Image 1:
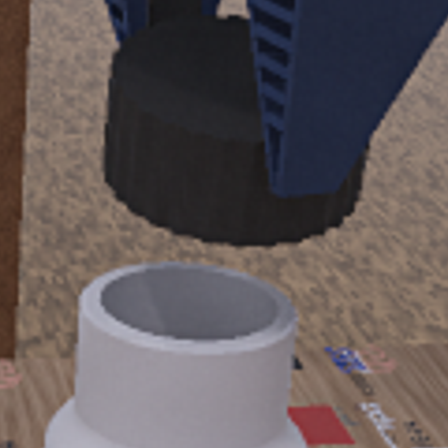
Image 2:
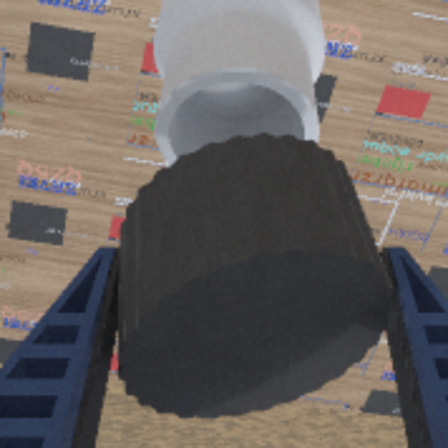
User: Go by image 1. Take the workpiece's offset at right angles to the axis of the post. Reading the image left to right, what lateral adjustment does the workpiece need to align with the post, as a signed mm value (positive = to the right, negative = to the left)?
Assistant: -4.9 mm

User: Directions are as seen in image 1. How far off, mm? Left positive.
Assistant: -4.9 mm

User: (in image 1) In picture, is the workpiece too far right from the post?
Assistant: Yes

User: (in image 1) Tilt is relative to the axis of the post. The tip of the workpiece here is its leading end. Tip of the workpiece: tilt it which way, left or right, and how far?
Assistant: 2° to the right

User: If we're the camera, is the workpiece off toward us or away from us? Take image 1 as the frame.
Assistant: away from us

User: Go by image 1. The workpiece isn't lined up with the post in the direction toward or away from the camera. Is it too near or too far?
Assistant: Too far

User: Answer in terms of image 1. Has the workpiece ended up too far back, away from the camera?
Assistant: Yes

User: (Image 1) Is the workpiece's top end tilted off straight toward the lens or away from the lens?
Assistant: Toward the lens, 11 degrees.
